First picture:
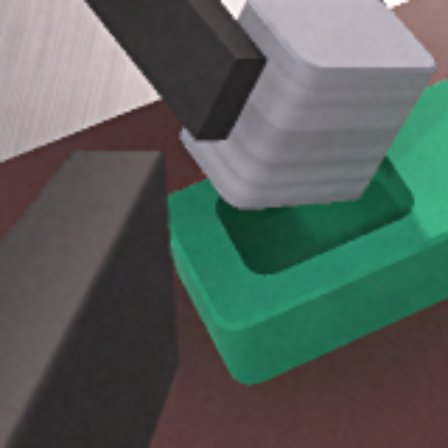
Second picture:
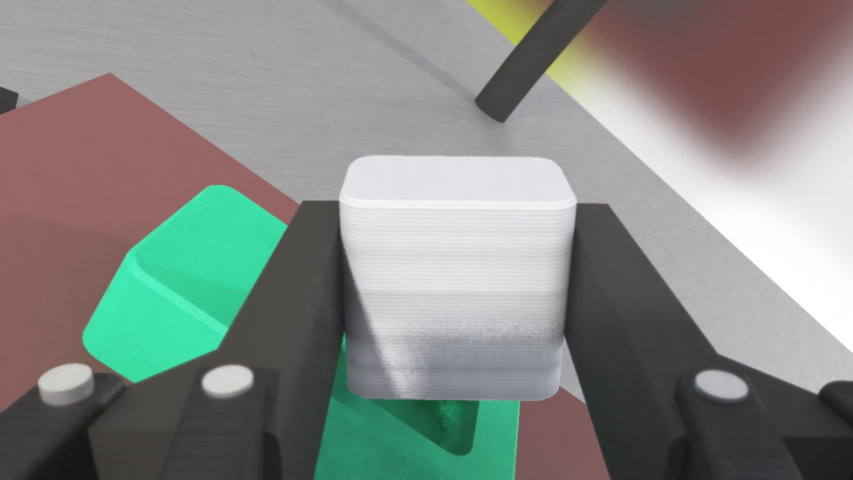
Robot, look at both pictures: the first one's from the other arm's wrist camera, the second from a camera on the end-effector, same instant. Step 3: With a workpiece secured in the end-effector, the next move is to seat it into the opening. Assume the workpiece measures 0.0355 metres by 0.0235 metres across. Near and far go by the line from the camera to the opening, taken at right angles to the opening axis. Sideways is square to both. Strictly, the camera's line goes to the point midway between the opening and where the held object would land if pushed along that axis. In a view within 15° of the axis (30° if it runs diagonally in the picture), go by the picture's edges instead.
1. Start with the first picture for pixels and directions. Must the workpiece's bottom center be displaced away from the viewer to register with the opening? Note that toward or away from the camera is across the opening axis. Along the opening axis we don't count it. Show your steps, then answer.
The first picture: bottom at (271, 167), opening at (314, 203)
The second picture: bottom at (451, 363), opening at (397, 367)
Let g be the gap along the axis, d the offset away from the first picture's camera, and s the offset to the right in the first picture
s ≈ -6.9 mm
In the first picture it looks 8.7 mm out along the axis: 0.65 g + 0.76 d + 0.01 s = 8.7
In the second picture it looks 6.9 mm out along the axis: 0.83 g - 0.56 d + 0.02 s = 6.9
Solving: g = 10.3 mm, d = 2.7 mm
=> no
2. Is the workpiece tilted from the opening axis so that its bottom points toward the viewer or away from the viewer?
toward
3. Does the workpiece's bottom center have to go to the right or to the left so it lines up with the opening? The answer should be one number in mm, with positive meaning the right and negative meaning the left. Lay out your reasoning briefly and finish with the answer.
Bottom at (271, 167), opening at (314, 203)
Gap along the axis ≈ 10.3 mm
Pushed straight in, it lands at (279, 200)
Its miss has a component of 33.9 px to the left
Scale that way ≈ 4.93 px/mm
Offset = 33.9 / 4.93 = 6.9 mm
=> 6.9
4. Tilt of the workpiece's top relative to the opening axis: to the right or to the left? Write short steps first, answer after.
Bottom at (271, 167)
30 mm back along its center line: (335, 49)
If it were straight, that would be at (247, 60)
The difference has a component of 89.3 px to the right
At about 5.39 px/mm, that's 89.3 / 5.39 = 16.6 mm
Its top leans asin(16.6 / 30) = 34° that way, so its bottom points to the left
=> right
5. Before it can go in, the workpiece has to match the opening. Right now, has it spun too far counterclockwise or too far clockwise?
counterclockwise
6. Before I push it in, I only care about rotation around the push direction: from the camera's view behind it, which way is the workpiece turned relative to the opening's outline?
Counterclockwise
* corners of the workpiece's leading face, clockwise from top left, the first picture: (176, 133), (307, 128), (362, 199), (232, 210)
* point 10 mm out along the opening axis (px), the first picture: (308, 171)
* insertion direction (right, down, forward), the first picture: [0.05, 0.62, 0.78]
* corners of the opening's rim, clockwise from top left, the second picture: (333, 280), (482, 382), (469, 466), (293, 348)
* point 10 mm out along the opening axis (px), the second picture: (427, 332)
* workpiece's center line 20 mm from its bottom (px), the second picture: (454, 260)
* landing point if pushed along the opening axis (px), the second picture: (418, 399)
